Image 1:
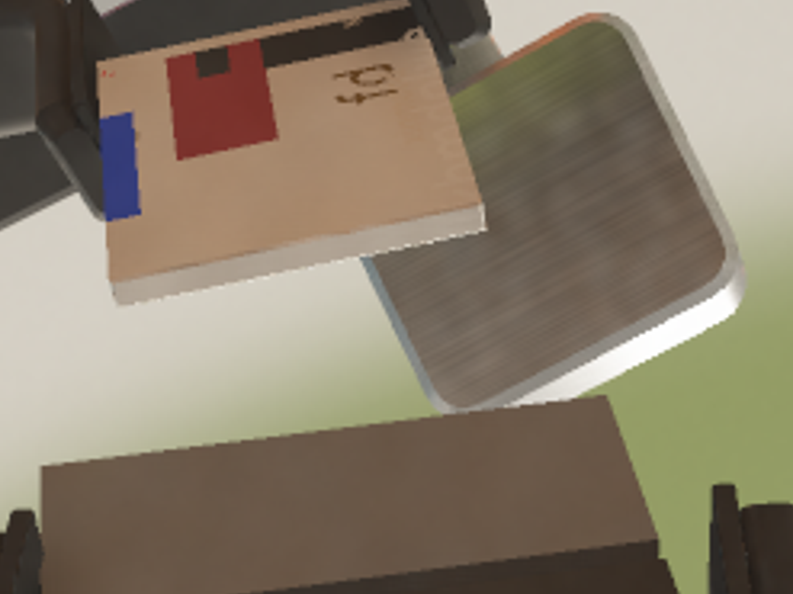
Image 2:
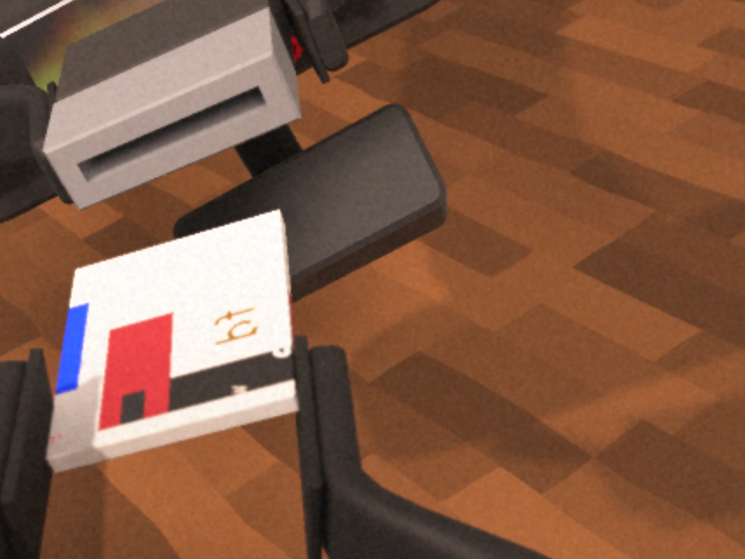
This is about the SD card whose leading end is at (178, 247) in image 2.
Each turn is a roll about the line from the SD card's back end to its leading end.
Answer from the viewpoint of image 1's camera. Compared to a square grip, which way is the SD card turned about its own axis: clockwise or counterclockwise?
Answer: Clockwise
